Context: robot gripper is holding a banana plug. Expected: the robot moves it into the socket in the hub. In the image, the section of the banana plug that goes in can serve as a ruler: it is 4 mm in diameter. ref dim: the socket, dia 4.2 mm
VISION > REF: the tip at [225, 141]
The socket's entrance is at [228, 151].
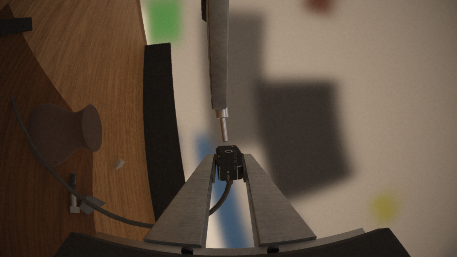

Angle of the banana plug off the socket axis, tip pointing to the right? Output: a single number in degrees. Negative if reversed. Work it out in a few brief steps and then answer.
Tip at [225, 141]
20 mm back along its center line: [222, 115]
If it were straight, that would be at [224, 114]
The difference has a component of 2.4 px to the left
At about 1.36 px/mm, that's 2.4 / 1.36 = 1.8 mm
Its rear end leans asin(1.8 / 20) = 5° that way, so its tip points to the right
So: 5
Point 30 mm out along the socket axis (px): [227, 111]
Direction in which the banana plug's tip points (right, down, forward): [0.12, 0.99, -0.01]
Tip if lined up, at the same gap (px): [228, 141]
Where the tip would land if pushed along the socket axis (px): [225, 152]
